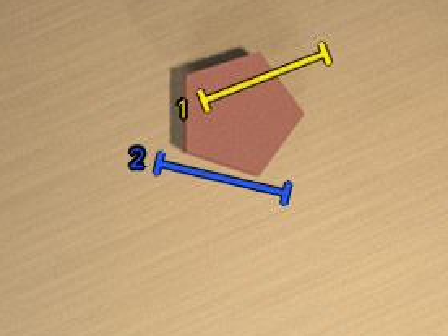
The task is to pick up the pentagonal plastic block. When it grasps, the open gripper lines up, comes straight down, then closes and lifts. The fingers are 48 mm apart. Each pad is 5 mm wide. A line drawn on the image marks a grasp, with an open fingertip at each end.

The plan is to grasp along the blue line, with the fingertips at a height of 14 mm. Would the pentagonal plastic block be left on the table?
Yes
